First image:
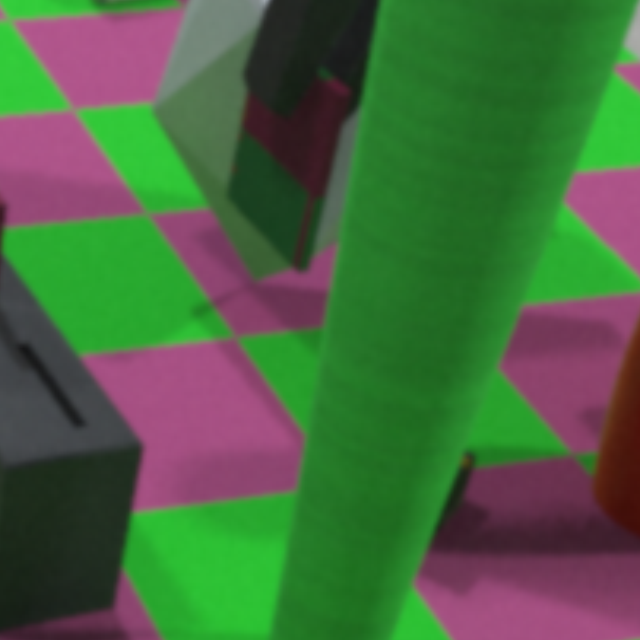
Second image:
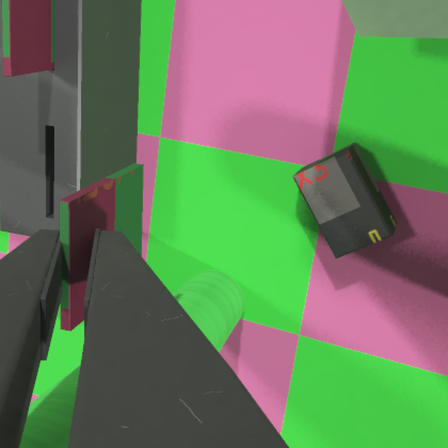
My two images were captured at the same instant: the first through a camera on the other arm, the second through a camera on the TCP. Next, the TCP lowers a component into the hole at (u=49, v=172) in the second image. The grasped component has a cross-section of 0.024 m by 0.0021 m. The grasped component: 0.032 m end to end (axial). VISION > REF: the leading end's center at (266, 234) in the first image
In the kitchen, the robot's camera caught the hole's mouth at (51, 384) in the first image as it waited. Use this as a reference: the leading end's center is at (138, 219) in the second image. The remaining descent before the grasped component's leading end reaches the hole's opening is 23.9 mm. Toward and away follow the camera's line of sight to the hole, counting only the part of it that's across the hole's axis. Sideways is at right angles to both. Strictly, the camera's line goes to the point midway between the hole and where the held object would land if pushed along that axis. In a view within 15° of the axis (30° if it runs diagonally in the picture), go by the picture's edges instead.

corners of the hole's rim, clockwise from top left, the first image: (15, 344), (29, 342), (88, 426), (74, 428)
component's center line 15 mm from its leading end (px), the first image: (283, 153)
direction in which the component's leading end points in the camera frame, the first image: [-0.04, 0.79, 0.62]
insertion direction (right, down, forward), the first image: [-0.04, 0.79, 0.62]
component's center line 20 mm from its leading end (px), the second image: (95, 247)
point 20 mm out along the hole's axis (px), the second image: (6, 190)
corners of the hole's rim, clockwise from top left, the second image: (45, 125), (54, 126), (54, 218), (45, 217)
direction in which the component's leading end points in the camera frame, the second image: [0.40, -0.24, 0.88]
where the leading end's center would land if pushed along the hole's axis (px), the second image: (178, 192)
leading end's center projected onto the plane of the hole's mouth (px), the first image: (240, 354)

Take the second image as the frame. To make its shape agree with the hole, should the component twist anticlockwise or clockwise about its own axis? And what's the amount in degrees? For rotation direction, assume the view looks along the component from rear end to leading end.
1° clockwise

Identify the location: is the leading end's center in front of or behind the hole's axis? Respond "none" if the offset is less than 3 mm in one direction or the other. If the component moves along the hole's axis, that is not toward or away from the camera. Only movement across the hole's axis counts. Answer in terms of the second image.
in front
